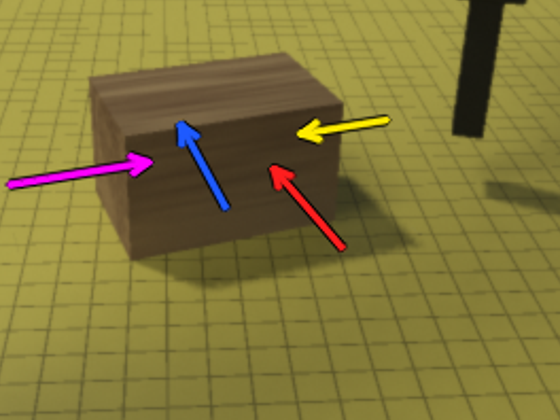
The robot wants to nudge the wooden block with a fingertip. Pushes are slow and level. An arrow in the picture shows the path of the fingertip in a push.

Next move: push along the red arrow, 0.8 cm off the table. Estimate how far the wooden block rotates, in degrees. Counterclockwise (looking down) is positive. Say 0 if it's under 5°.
40
